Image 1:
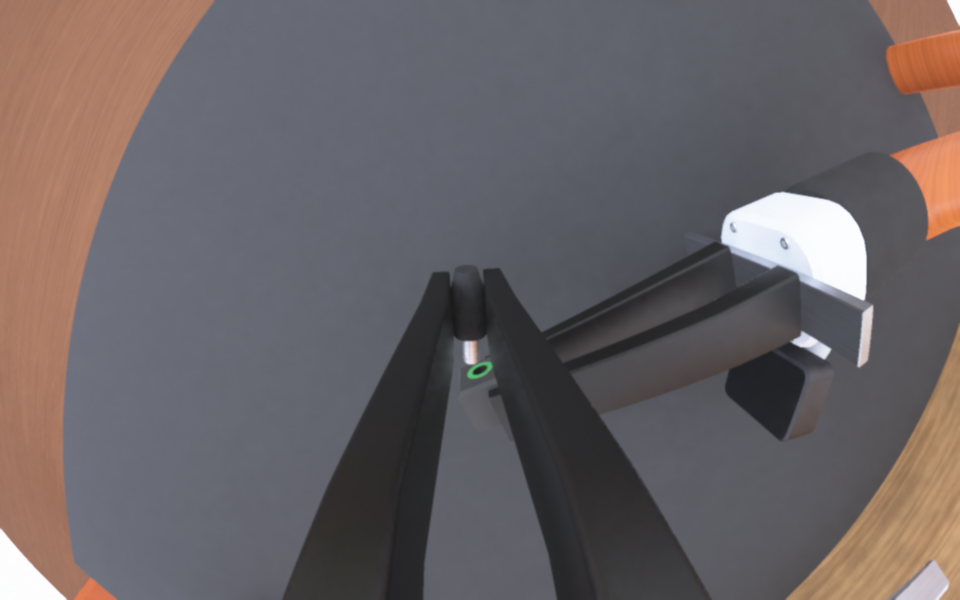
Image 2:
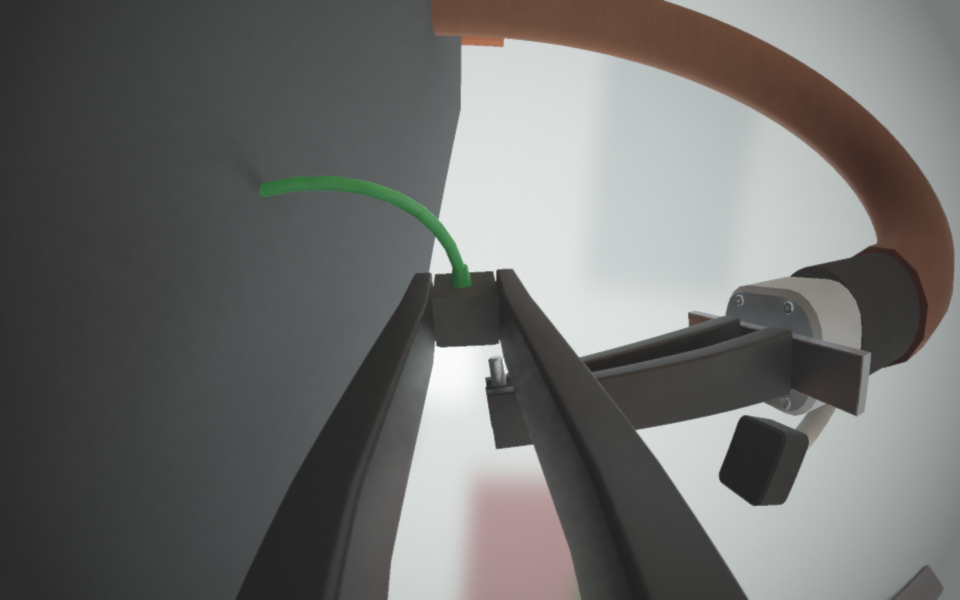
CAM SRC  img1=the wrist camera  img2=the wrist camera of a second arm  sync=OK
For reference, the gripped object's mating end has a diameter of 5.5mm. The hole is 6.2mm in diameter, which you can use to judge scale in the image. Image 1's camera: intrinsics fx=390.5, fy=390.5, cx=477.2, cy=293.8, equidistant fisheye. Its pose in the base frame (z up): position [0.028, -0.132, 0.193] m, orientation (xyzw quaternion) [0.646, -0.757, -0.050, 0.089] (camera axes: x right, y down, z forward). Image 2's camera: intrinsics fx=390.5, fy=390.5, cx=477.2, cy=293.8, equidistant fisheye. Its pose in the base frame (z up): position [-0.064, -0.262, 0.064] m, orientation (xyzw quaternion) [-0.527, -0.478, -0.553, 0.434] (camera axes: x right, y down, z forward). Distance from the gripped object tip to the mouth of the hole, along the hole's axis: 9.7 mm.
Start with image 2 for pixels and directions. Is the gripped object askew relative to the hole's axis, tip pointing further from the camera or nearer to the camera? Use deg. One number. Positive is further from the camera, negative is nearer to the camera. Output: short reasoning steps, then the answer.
Tip at (495,356)
10 mm back along its center line: (499,383)
If it were straight, that would be at (495,379)
The difference has a component of 6.0 px nearer to the camera
At about 1.7 px/mm, that's 6.0 / 1.7 = 3.5 mm
Its back end leans asin(3.5 / 10) = 20° that way, so its tip points further from the camera
So: 20

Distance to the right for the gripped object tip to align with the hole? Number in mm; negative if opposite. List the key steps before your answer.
Tip at (495,356), hole at (463,333)
Gap along the axis ≈ 9.7 mm
Pushed straight in, it lands at (495,333)
Its miss has a component of 31.3 px to the right
Scale that way ≈ 2.93 px/mm
Offset = 31.3 / 2.93 = 10.7 mm
So: -10.7

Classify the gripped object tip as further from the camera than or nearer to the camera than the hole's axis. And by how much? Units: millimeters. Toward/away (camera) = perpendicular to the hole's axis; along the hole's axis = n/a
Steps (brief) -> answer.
Image 2: tip at (495,356), hole at (463,333)
Image 1: tip at (472,361), hole at (479,370)
Let g be the gap along the axis, d the offset away from image 2's camera, and s the offset to the right in image 2
s ≈ 10.7 mm
In image 2 it looks 8.9 mm out along the axis: 0.86 g - 0.52 d + 0.02 s = 8.9
In image 1 it looks -1.0 mm across the axis (right is positive): -0.99 d - 0.16 s = -1.0
Solving: g = 9.7 mm, d = -0.7 mm
So: 0.7 mm nearer

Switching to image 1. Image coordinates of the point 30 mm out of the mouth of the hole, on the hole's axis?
(444,300)

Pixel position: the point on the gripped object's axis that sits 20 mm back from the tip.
(468,308)

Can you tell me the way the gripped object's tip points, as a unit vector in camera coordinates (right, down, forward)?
[0.05, 0.91, 0.41]

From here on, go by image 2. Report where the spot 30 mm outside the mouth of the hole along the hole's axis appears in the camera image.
(467,400)

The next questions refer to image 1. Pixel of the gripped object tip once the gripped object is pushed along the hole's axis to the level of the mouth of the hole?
(483,383)

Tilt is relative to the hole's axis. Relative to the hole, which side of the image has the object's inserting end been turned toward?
Left

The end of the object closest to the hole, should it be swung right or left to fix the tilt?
It should be swung right.

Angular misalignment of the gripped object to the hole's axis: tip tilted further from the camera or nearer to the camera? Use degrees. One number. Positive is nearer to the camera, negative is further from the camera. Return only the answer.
-10

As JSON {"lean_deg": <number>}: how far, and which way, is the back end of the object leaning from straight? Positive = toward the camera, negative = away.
{"lean_deg": 10}

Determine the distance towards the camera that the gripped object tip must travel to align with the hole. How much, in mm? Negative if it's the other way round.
-10.6
